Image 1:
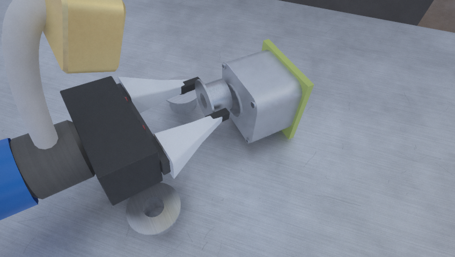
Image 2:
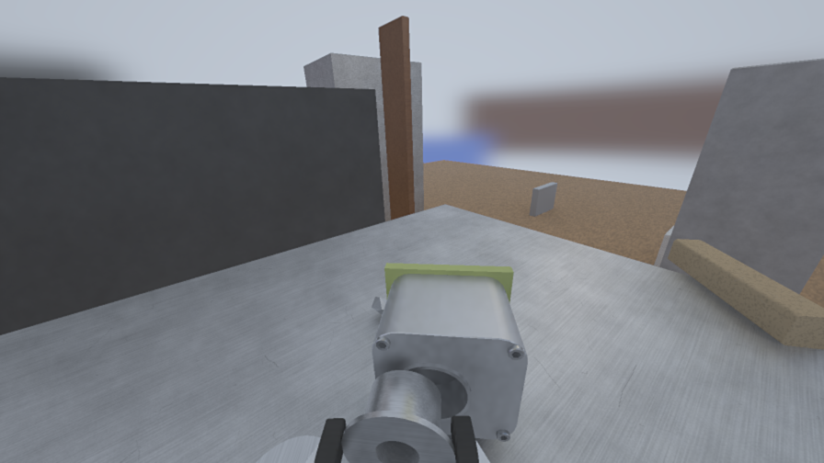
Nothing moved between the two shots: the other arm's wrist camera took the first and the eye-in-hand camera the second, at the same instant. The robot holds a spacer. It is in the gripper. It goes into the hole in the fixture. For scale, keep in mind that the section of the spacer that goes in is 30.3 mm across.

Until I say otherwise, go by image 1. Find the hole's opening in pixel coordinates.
(232, 101)
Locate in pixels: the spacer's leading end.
(225, 93)
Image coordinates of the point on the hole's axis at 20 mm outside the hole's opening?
(212, 108)
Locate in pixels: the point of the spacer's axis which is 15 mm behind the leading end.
(210, 98)
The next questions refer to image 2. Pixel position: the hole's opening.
(431, 395)
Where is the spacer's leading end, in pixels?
(405, 395)
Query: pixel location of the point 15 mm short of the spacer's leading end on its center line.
(400, 433)
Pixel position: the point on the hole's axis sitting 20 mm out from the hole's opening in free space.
(428, 447)
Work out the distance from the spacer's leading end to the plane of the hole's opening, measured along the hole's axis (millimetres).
2 mm
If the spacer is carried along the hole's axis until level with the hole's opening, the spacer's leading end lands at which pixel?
(406, 392)
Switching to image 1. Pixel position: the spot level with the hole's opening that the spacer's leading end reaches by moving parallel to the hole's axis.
(226, 93)
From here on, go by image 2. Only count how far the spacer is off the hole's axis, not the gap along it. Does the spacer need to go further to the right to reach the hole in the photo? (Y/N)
Y
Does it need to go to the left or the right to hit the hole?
right
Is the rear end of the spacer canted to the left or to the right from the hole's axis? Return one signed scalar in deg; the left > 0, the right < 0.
0
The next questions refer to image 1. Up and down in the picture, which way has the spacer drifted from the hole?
Up
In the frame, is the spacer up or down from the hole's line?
It's up from the line in the frame.
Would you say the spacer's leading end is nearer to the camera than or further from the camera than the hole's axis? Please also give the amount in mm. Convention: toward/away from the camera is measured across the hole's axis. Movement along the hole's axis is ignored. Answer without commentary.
Further, 6 mm
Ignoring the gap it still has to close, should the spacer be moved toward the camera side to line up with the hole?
Yes
